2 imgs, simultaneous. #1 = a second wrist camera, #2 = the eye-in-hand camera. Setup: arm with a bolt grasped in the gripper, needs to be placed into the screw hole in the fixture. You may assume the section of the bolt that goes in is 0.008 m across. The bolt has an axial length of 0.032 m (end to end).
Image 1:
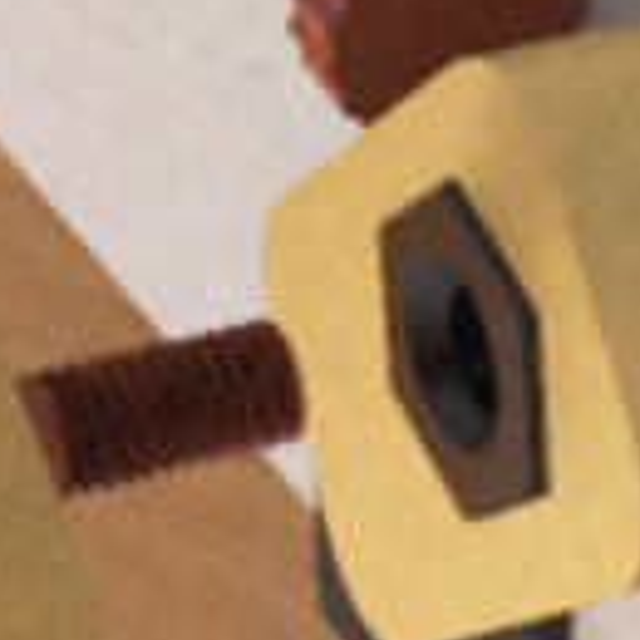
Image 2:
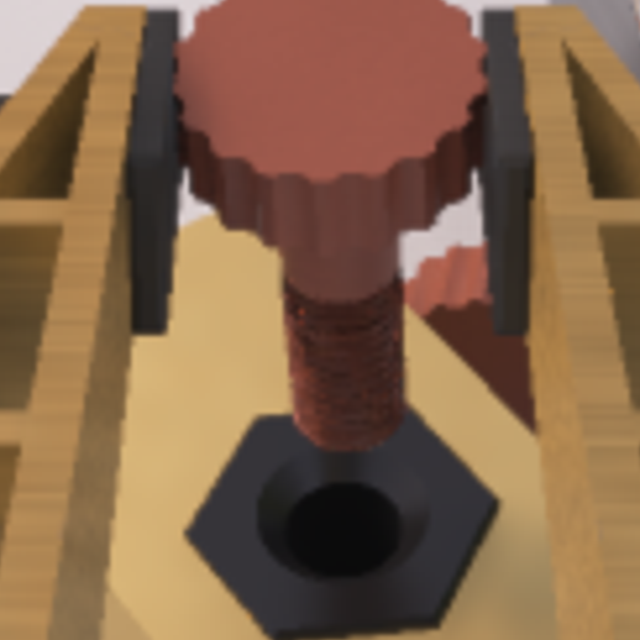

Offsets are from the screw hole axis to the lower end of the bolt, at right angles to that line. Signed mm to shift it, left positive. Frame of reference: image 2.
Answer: 0.9 mm
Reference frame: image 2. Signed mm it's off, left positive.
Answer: -0.9 mm
